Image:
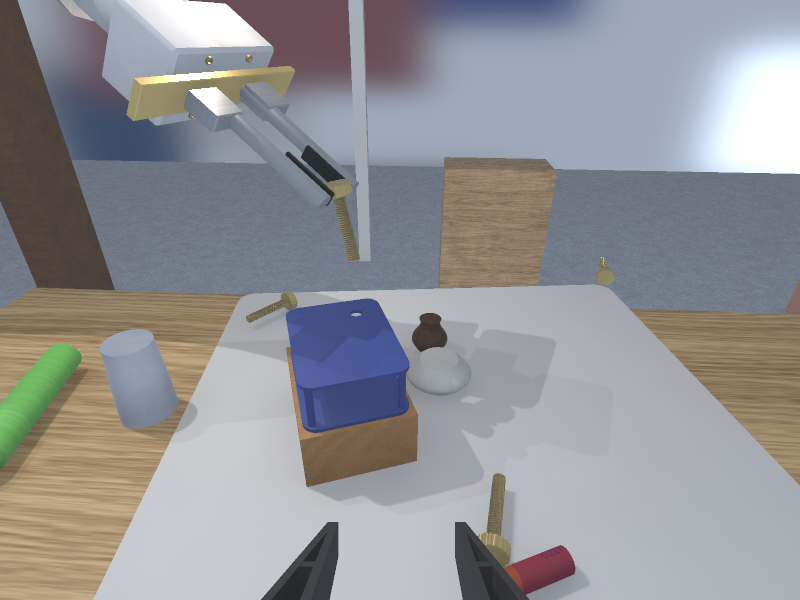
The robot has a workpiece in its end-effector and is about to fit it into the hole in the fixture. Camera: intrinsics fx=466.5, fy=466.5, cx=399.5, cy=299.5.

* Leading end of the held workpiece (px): [354, 259]
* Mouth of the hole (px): [356, 313]
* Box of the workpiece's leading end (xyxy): [348, 257, 360, 262]
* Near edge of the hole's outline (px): [356, 316]
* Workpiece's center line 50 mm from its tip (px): [336, 186]
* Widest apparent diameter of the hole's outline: 12 px
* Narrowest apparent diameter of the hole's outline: 6 px
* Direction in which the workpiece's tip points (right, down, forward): [0.18, 0.87, 0.46]
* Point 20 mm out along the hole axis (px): [354, 288]
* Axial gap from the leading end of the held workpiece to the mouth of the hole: 40.4 mm
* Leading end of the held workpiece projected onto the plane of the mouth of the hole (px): [357, 311]
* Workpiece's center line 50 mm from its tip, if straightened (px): [350, 186]

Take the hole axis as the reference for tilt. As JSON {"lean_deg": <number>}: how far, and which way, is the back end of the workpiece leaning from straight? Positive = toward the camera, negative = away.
{"lean_deg": -3}

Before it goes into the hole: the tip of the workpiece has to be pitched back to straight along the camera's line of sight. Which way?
Away from the lens

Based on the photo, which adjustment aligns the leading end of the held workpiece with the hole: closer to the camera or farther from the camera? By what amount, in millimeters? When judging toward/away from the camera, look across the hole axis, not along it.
Closer, 2.4 mm
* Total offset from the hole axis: 2.5 mm
